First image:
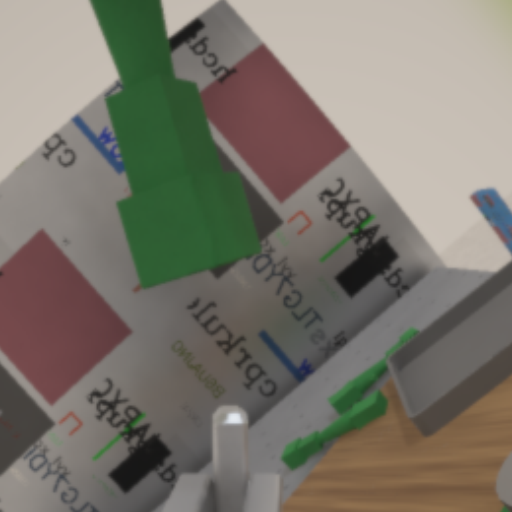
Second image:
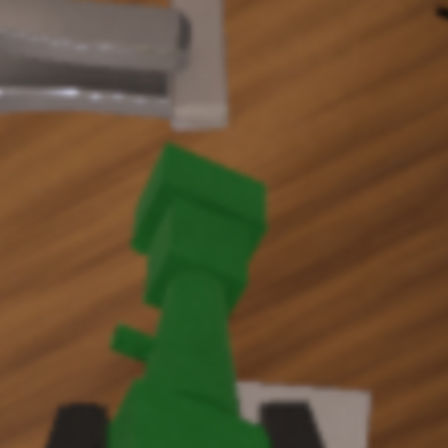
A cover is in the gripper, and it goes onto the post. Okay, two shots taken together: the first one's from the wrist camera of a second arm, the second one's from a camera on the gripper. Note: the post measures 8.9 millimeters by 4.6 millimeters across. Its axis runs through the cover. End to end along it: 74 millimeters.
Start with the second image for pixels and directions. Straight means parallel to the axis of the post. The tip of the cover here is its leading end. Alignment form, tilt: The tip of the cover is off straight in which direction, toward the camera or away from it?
The tip is off straight by 16° away from the camera.
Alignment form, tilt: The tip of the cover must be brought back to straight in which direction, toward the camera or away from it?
The tip must be brought back 16° toward the camera.
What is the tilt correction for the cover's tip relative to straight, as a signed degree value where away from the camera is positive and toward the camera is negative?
-16°
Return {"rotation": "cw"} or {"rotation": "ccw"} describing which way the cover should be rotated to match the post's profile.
{"rotation": "ccw"}
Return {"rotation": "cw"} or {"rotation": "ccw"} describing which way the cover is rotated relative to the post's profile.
{"rotation": "cw"}
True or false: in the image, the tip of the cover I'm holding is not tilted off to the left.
True
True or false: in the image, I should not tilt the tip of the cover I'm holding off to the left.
False
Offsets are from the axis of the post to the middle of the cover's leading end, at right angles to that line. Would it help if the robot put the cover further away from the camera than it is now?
Yes
